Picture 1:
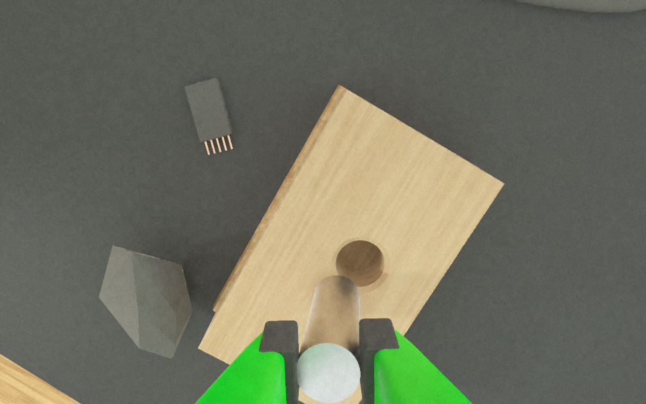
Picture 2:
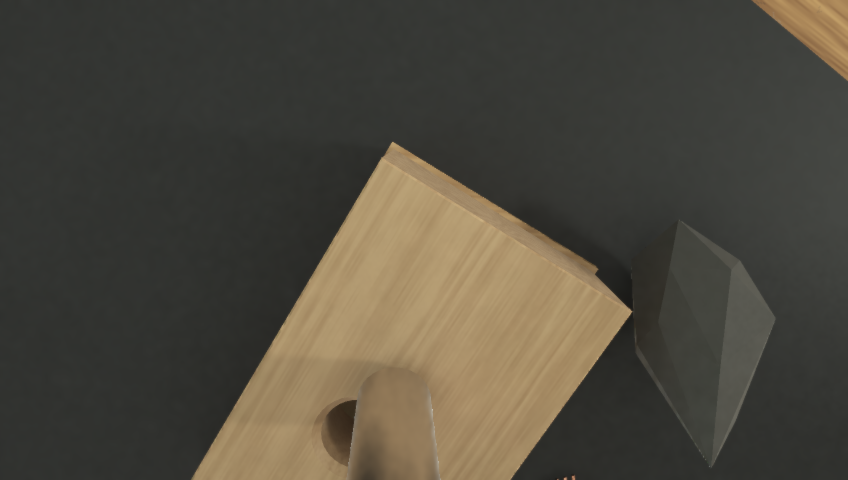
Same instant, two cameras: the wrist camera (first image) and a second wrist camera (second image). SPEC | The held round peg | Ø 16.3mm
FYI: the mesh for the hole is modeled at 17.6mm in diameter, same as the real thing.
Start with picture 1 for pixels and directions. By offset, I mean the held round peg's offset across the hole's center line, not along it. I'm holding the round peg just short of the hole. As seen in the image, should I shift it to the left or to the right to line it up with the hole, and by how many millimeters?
To the right, 9.9 mm

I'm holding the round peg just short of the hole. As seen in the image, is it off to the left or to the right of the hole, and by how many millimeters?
To the left, 9.9 mm

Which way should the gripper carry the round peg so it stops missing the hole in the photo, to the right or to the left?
It should carry it to the right.

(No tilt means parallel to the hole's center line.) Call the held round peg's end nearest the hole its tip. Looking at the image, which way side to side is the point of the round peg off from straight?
Right

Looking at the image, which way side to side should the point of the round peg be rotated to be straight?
Left

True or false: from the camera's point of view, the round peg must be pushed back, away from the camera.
False

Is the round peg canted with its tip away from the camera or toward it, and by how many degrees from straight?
Tip away from the camera, 2°
